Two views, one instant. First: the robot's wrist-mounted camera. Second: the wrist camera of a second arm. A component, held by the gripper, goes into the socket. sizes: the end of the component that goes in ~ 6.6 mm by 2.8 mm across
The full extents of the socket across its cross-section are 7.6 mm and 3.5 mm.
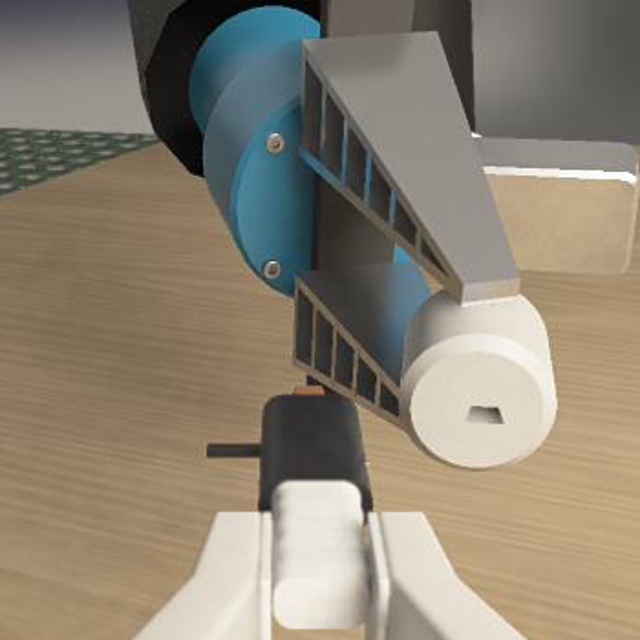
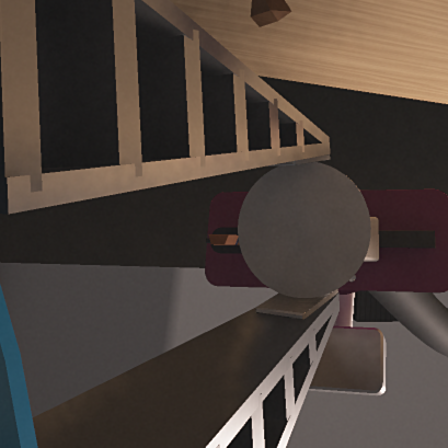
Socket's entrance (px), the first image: [484, 415]
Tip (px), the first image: [308, 393]
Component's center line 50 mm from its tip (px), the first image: [316, 519]
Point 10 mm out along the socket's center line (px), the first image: [485, 442]
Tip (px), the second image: [218, 239]
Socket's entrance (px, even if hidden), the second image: [320, 215]
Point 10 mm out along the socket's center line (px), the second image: [323, 213]
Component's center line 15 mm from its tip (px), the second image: [237, 240]
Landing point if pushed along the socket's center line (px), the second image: [207, 243]
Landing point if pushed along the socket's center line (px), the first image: [314, 368]
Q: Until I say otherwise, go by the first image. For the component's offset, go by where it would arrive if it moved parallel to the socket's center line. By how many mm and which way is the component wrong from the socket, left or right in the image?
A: 31.4 mm left
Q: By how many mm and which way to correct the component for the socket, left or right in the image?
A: 31.4 mm right
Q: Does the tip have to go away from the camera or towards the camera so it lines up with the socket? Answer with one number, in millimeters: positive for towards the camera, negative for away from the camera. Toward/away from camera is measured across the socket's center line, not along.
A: -5.7
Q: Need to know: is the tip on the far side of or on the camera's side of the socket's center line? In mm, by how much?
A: Camera's side, 5.7 mm
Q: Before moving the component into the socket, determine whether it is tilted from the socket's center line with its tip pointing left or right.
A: Left
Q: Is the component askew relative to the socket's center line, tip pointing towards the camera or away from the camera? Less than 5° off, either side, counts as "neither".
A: Away
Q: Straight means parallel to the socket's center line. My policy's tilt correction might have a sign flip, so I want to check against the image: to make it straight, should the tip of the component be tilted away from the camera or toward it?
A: The tip should be tilted toward the camera.
